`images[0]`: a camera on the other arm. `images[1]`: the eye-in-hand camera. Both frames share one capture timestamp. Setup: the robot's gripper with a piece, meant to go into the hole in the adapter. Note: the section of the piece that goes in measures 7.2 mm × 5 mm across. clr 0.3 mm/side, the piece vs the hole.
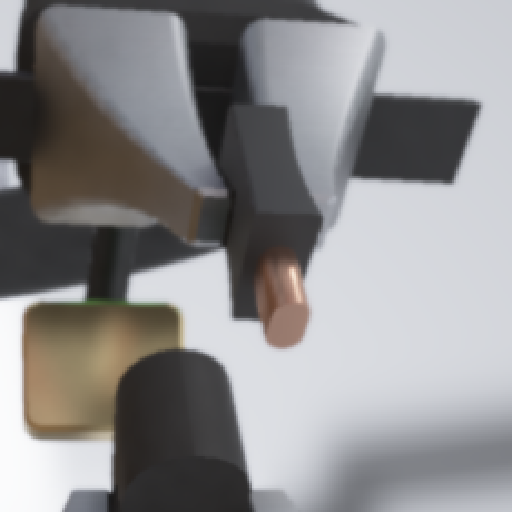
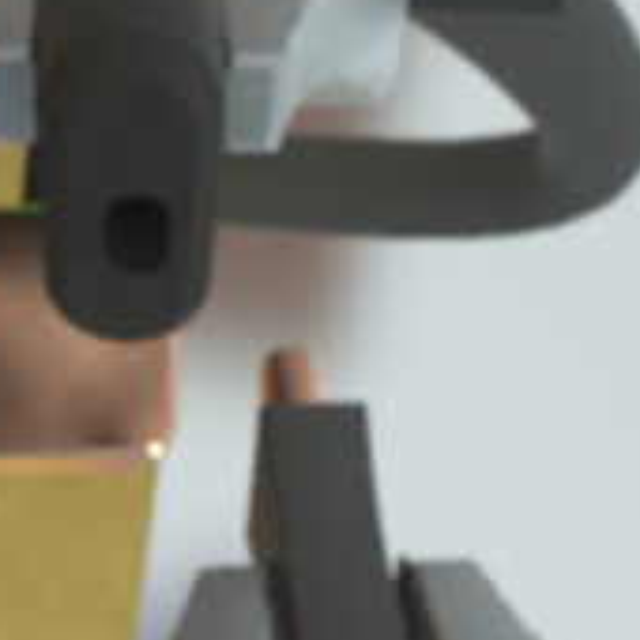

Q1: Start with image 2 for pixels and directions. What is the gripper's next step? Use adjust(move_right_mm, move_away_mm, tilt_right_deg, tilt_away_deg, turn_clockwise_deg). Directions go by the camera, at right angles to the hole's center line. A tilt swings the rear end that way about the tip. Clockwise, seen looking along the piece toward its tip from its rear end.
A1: adjust(-11.9, -13.7, -2, 1, 2)
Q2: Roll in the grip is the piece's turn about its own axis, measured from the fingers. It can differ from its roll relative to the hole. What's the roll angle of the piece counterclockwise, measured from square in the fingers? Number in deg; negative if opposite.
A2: -3
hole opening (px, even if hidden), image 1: (170, 415)
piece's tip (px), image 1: (287, 327)
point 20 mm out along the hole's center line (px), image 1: (157, 318)
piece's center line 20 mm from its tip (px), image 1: (265, 234)
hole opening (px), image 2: (136, 236)
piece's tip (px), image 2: (287, 376)
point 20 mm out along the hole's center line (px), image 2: (138, 417)
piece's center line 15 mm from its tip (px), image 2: (308, 505)
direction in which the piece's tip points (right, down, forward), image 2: [-0.07, -0.81, 0.58]
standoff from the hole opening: 0.30 cm
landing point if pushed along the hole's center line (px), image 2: (284, 352)
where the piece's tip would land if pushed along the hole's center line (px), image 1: (292, 343)
